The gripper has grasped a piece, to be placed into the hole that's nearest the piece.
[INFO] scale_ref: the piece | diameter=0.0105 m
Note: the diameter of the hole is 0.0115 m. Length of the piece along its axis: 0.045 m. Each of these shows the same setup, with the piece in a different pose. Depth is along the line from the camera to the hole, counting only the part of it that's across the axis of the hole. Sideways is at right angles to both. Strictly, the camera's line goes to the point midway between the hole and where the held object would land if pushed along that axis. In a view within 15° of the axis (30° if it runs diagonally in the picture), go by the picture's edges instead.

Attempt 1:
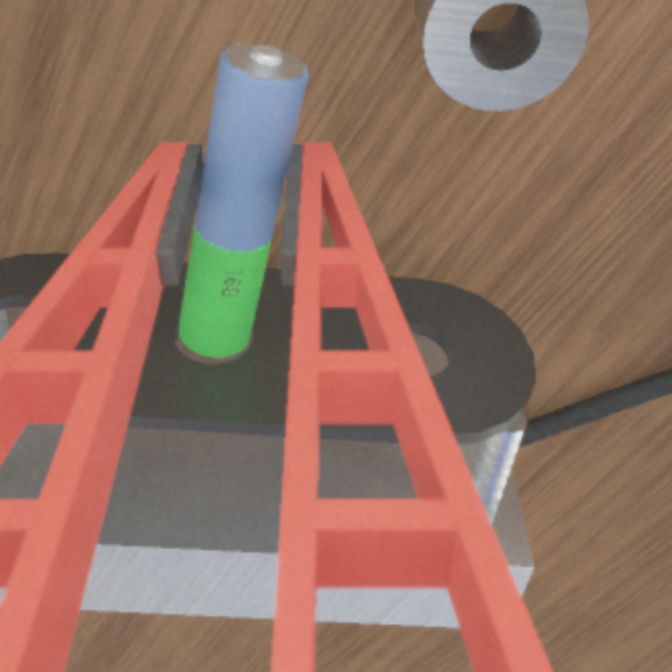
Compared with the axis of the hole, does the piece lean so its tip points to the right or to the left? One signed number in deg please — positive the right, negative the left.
-7
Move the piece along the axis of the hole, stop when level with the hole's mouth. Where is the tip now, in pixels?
[214, 337]

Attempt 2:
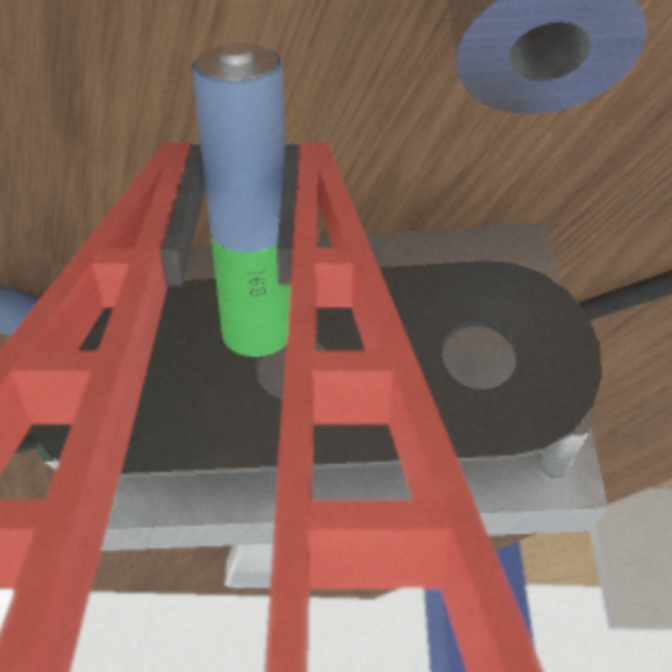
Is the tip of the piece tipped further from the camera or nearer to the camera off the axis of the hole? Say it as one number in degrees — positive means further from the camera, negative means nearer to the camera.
-17
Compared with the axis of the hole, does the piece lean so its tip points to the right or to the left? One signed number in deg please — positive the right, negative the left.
-13
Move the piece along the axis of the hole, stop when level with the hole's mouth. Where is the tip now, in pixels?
[270, 360]

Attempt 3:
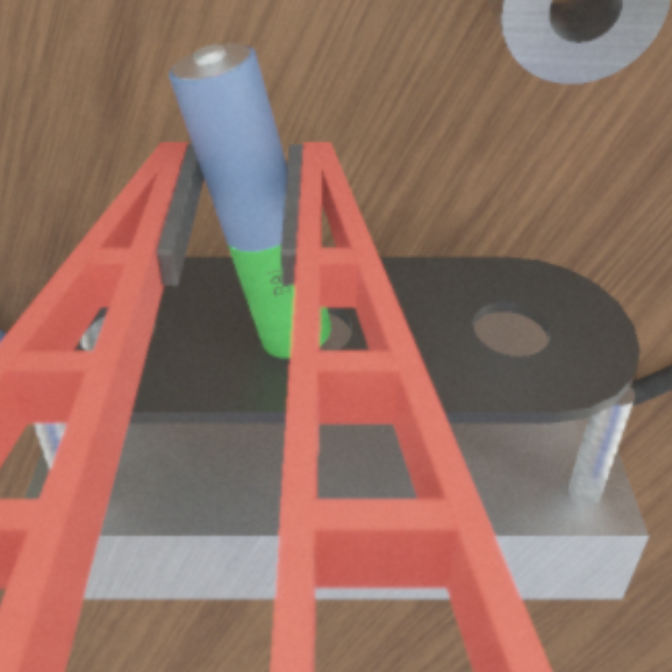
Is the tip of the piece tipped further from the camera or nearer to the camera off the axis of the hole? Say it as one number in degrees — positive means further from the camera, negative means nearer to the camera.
-3
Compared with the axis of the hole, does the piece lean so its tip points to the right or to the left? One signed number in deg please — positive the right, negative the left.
12
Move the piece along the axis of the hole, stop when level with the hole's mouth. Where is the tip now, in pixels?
[297, 339]

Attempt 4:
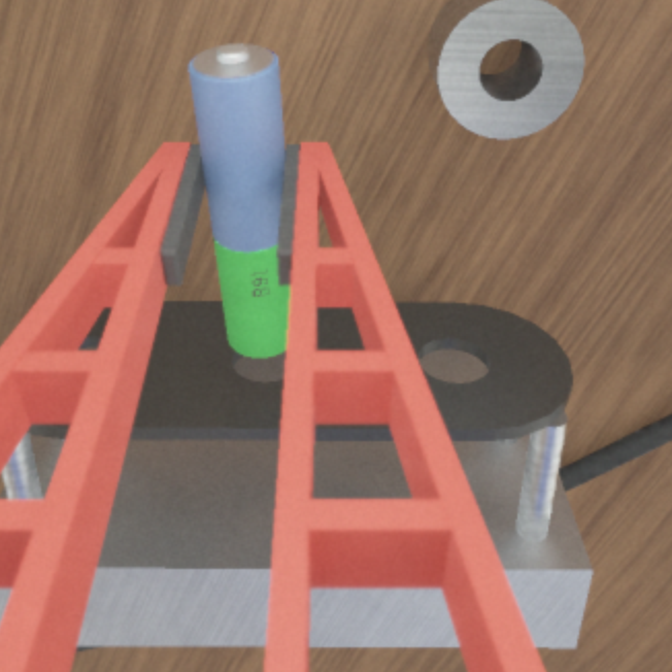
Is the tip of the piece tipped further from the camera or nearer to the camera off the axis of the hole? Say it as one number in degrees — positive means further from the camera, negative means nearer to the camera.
8
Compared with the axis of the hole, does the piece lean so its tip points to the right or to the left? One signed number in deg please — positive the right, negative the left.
3
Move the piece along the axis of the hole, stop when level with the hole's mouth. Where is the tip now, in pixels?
[265, 381]
